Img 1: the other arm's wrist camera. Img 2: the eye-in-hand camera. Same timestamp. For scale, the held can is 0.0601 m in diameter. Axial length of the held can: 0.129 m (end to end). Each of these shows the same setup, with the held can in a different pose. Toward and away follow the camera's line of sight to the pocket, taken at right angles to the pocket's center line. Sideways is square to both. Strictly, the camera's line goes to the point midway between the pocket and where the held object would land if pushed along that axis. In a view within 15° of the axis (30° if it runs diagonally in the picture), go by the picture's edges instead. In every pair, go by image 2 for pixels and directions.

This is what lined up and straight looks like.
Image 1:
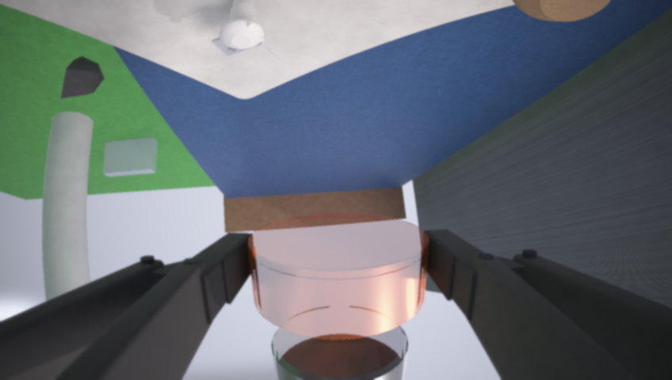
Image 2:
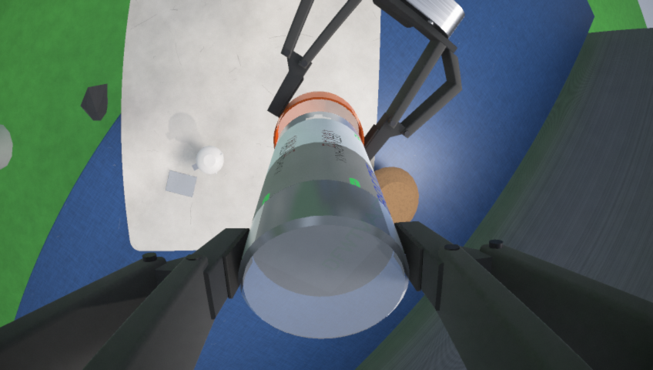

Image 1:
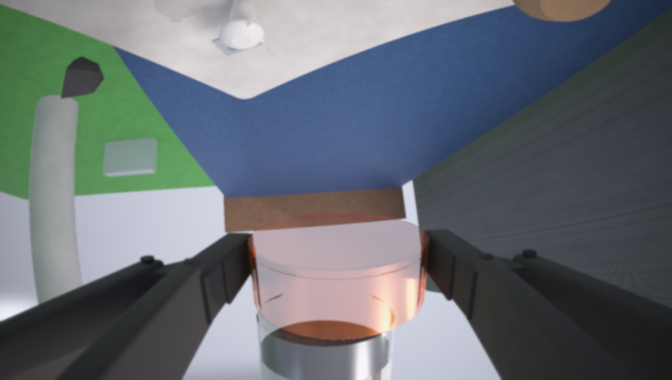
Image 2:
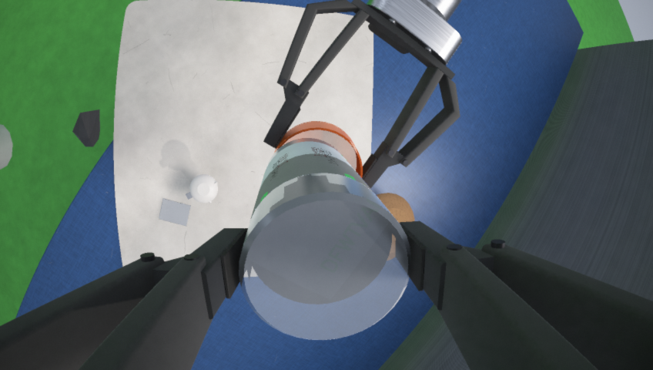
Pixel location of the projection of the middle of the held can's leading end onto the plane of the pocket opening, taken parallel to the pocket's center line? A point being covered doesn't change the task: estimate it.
(306, 174)

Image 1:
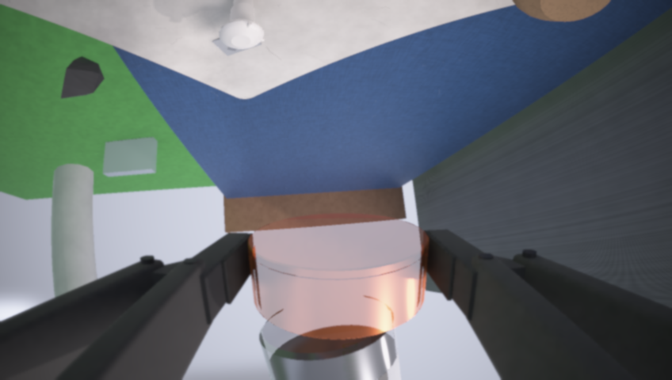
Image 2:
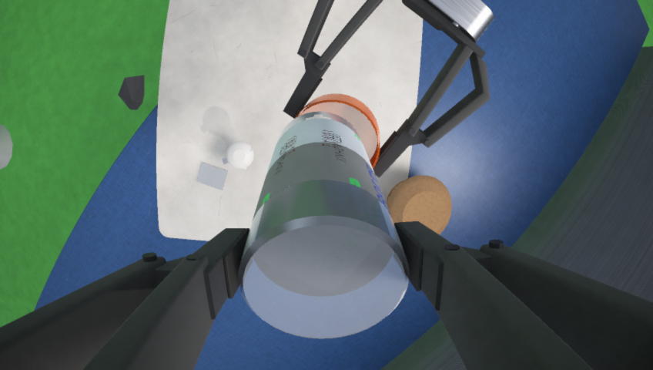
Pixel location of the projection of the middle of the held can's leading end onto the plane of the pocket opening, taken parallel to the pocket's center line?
(322, 145)

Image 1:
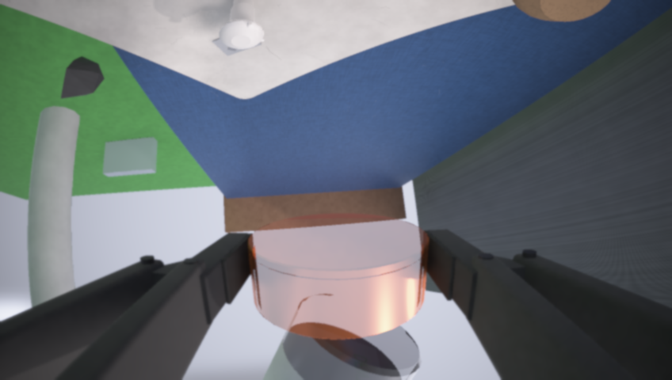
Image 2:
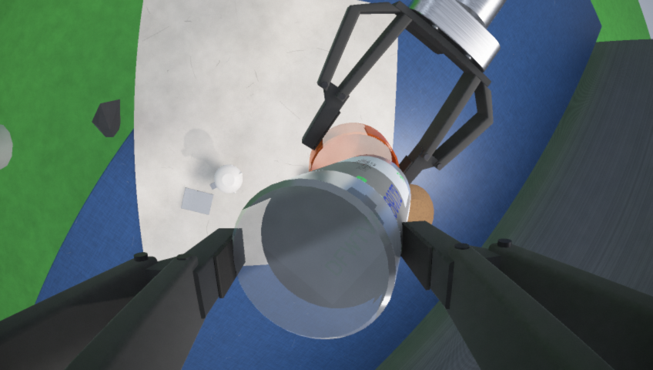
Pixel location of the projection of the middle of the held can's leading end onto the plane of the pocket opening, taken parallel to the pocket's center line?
(364, 184)

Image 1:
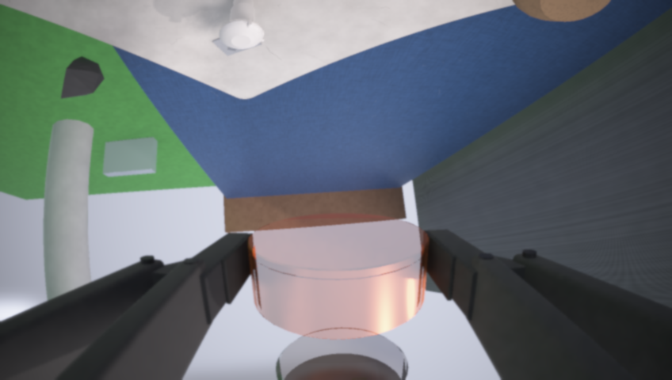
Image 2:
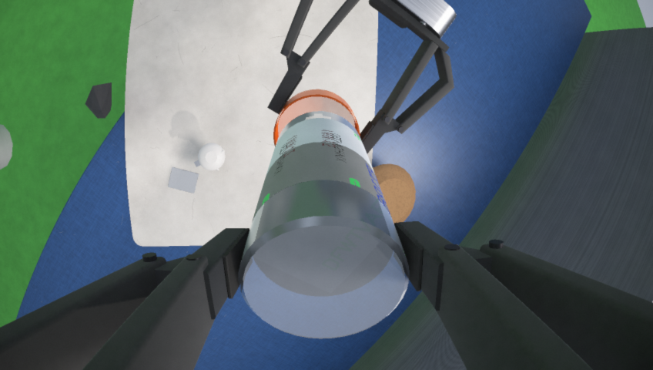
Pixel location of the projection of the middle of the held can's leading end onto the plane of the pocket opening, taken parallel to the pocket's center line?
(318, 136)
